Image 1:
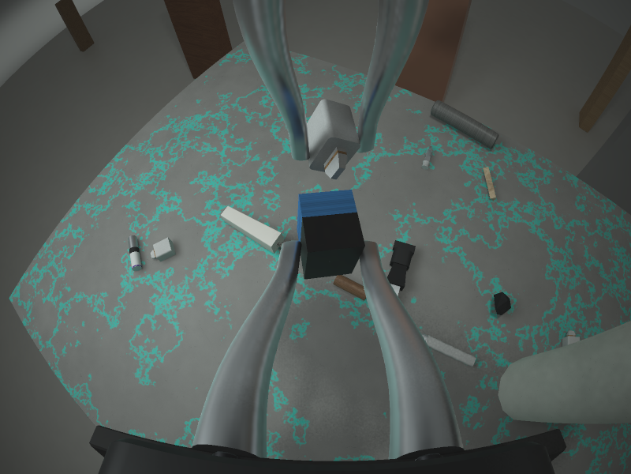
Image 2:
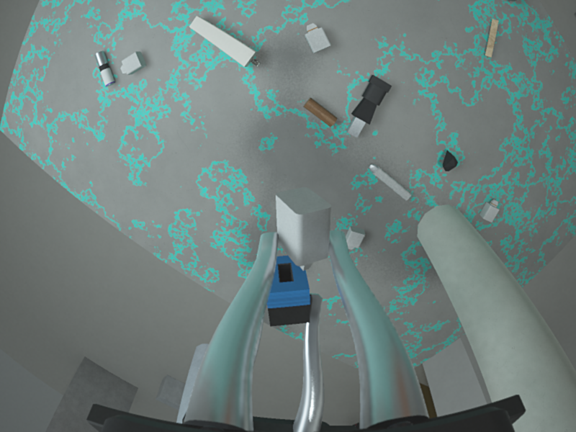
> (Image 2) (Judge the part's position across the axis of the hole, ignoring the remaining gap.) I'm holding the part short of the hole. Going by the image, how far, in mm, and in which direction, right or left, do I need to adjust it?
8.1 mm, left
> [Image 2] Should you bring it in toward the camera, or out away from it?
Out away from it
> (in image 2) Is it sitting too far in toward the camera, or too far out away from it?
Too far in toward the camera
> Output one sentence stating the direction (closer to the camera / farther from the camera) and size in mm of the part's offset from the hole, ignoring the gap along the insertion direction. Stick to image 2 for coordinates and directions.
The part is 9.1 mm closer to the camera.
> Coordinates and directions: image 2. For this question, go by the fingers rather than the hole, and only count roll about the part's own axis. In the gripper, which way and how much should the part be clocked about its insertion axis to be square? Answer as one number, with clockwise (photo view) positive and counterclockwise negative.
27°
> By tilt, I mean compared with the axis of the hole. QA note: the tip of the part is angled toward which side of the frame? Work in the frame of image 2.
Left
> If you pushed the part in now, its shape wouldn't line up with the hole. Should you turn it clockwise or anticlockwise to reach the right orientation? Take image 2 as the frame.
Turn it clockwise.
